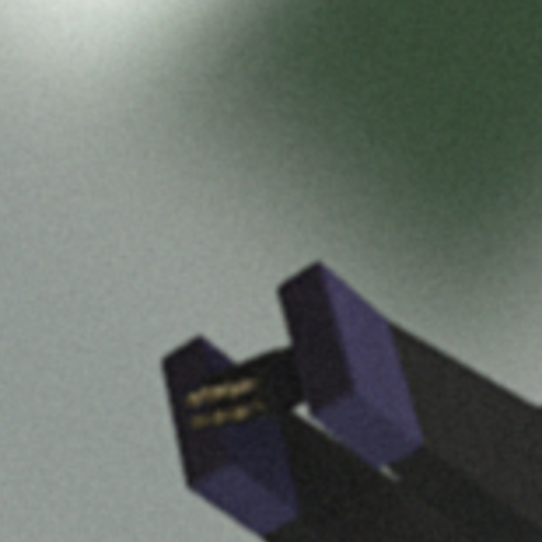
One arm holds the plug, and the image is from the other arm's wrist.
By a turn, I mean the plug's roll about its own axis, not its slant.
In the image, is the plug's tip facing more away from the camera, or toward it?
toward
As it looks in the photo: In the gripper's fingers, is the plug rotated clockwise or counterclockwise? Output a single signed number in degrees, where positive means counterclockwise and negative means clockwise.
-18
